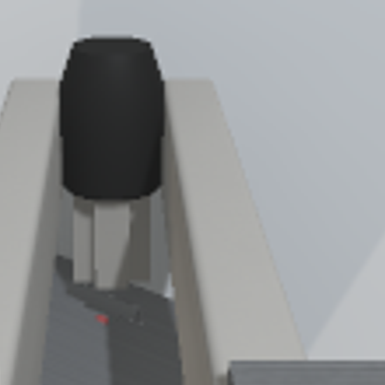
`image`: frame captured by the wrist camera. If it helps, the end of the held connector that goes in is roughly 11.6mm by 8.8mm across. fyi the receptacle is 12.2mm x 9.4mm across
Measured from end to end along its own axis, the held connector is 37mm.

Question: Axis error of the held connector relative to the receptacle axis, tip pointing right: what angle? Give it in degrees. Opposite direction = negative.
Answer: 20

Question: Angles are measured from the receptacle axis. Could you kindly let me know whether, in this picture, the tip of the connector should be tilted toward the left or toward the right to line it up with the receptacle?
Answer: The tip should be tilted toward the left.

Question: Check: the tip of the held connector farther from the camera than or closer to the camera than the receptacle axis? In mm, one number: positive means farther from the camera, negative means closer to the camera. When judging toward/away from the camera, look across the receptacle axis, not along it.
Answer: -1.6

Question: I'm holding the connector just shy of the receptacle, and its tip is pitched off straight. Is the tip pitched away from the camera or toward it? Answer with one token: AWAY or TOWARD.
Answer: AWAY

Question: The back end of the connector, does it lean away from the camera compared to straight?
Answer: No

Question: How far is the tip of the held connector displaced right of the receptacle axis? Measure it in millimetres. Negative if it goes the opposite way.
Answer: -0.5
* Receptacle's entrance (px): (103, 300)
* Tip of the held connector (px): (112, 272)
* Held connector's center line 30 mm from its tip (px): (112, 89)
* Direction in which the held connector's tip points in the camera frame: [0.00, 0.95, 0.31]
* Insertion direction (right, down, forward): [-0.38, 0.91, 0.16]
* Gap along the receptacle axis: 5.3 mm
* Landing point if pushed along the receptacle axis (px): (99, 302)
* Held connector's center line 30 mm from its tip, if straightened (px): (186, 97)
